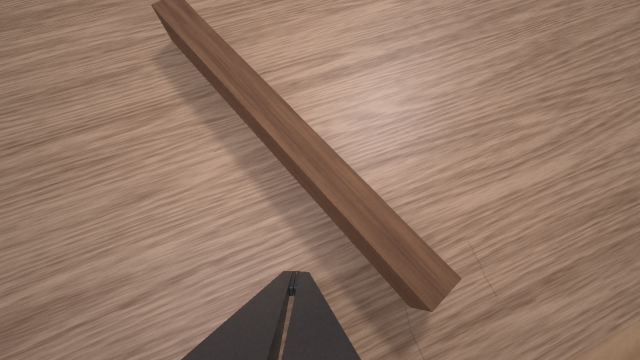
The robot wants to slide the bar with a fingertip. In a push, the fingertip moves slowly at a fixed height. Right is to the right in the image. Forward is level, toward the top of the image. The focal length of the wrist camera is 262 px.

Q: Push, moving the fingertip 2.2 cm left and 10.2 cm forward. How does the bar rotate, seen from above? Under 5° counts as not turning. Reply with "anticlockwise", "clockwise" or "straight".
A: straight
